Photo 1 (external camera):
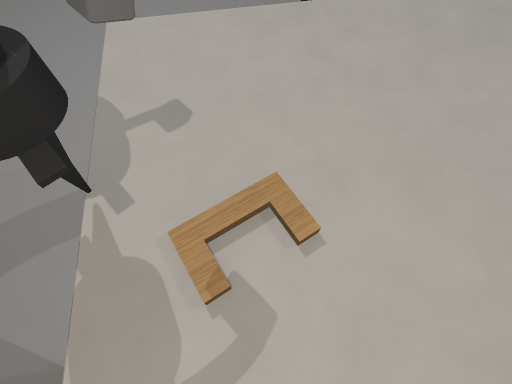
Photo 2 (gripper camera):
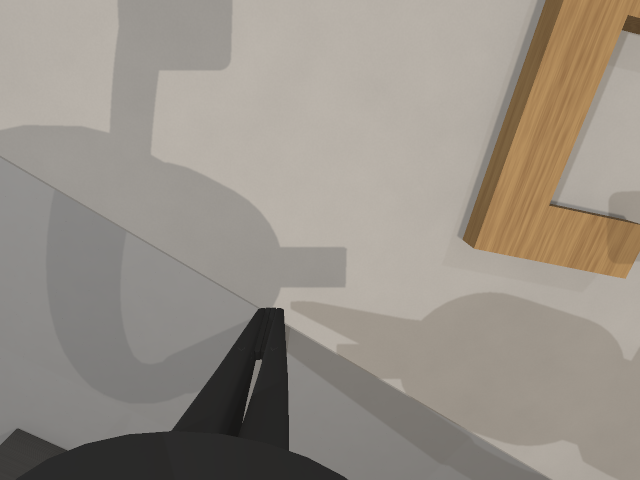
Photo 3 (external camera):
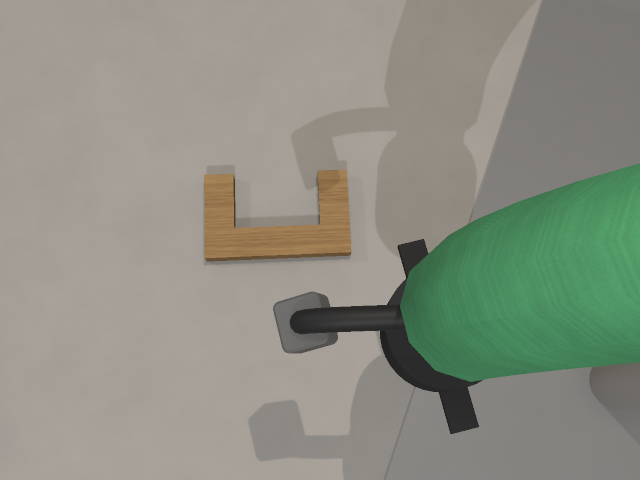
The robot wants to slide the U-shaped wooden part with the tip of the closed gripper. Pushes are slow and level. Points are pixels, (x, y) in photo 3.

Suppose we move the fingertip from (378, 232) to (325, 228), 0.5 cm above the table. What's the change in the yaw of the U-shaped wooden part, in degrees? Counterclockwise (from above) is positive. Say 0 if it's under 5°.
0
